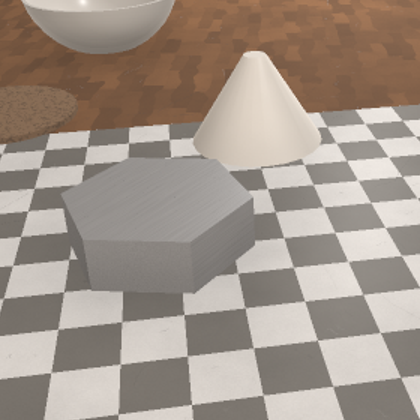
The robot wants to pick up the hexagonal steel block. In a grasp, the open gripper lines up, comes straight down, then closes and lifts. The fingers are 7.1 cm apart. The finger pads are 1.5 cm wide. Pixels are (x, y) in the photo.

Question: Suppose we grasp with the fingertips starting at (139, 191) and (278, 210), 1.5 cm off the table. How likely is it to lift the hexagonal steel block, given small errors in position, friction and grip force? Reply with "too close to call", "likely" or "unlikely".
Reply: unlikely
